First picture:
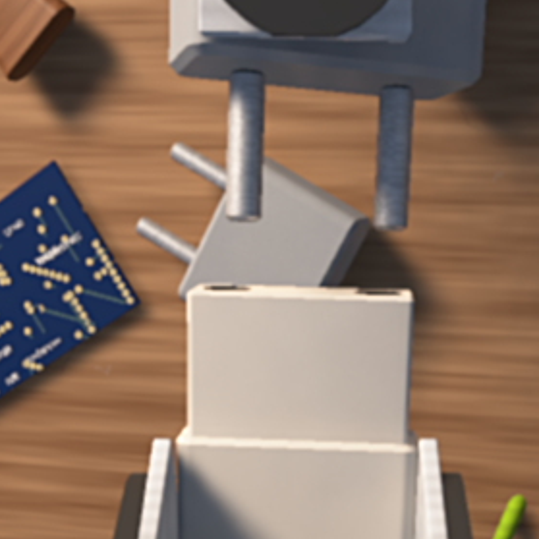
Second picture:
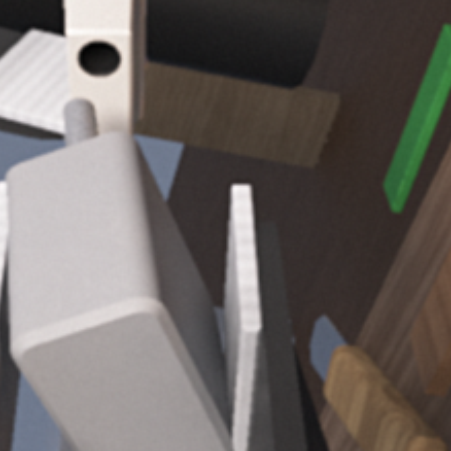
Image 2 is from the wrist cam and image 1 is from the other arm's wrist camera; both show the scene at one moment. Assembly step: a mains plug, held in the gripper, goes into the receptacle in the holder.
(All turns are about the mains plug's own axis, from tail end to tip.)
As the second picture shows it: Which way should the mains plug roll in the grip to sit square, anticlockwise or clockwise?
Clockwise
